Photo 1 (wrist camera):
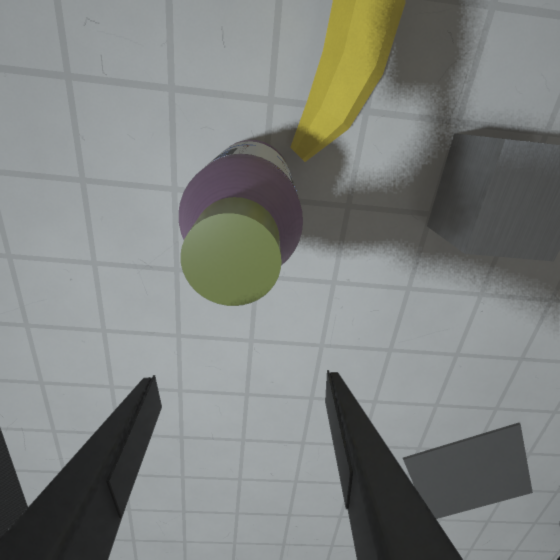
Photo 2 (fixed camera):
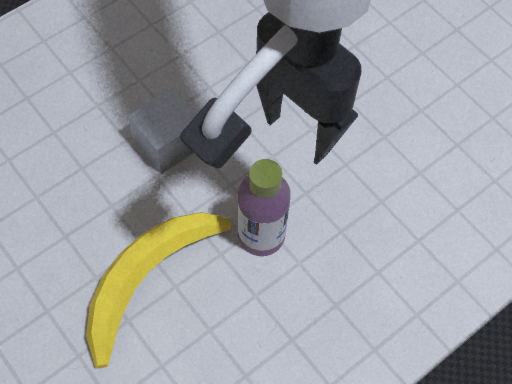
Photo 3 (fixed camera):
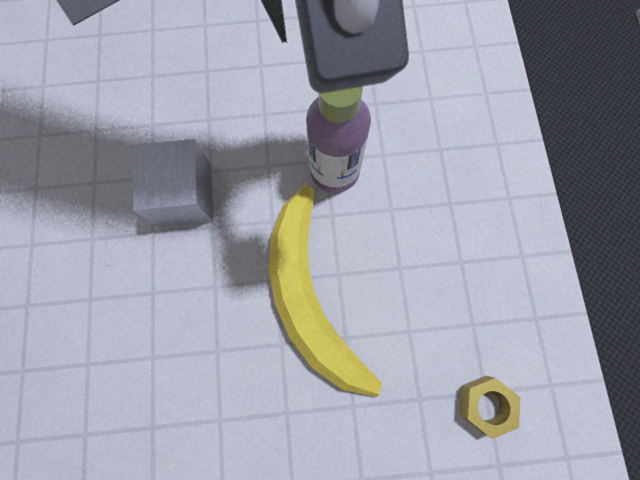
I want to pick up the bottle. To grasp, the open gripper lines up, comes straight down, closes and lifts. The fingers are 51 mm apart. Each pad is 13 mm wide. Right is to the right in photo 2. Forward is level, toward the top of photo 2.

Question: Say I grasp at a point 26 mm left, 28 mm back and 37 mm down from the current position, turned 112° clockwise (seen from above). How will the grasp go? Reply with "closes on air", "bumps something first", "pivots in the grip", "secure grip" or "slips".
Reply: secure grip
